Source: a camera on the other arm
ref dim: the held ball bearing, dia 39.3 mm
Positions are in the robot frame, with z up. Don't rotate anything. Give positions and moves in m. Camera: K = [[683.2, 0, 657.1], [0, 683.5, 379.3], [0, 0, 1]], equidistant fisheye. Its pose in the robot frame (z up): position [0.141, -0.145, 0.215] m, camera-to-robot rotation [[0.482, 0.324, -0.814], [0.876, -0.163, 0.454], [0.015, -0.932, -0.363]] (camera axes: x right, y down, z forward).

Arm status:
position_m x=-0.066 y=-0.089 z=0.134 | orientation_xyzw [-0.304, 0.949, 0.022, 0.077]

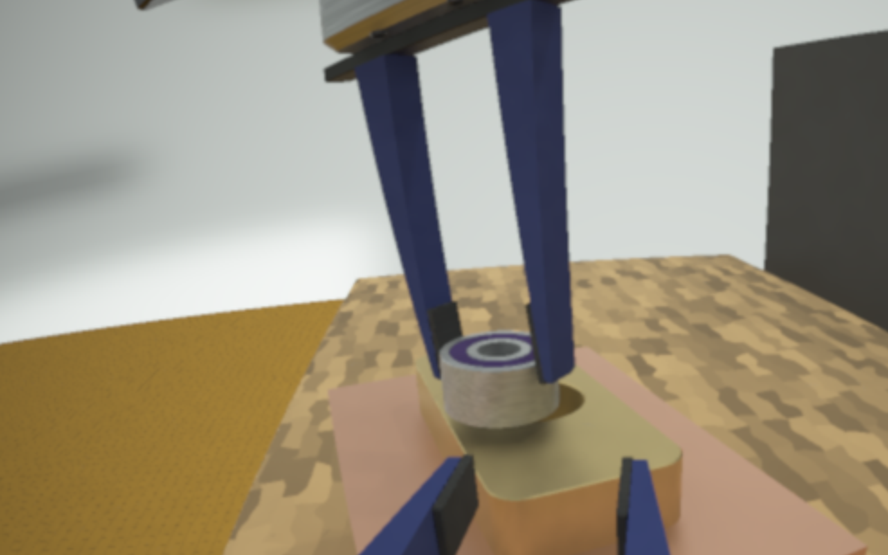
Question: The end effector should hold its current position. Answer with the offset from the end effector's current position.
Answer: x=0.000 y=0.000 z=0.000
